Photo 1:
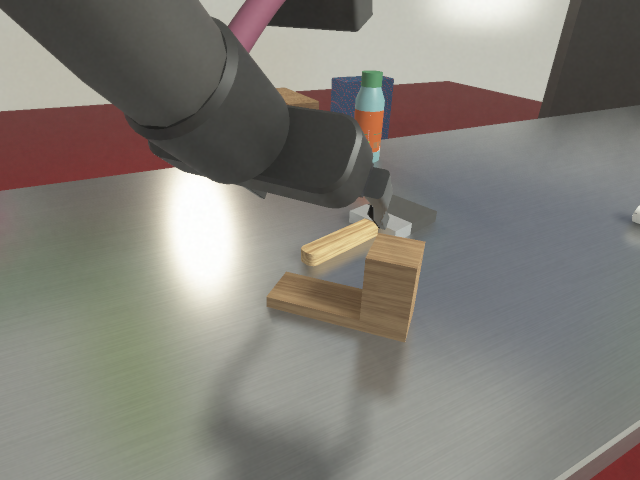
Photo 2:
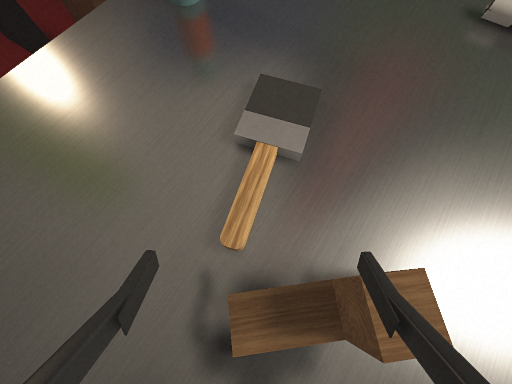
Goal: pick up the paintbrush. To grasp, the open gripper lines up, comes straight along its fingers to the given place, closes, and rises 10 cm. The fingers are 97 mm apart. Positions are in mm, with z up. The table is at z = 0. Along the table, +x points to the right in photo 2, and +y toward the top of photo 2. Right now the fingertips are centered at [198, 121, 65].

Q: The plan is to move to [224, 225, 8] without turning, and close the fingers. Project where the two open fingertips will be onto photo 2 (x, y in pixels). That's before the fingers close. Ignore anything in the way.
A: [230, 140] and [344, 140]

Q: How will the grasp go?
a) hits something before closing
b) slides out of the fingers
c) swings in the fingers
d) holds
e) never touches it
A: d

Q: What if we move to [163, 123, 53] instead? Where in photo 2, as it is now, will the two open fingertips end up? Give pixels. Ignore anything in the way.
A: [99, 257] and [282, 258]

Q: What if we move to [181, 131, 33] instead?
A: [152, 247] and [308, 248]

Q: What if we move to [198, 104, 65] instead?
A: [152, 296] and [364, 298]
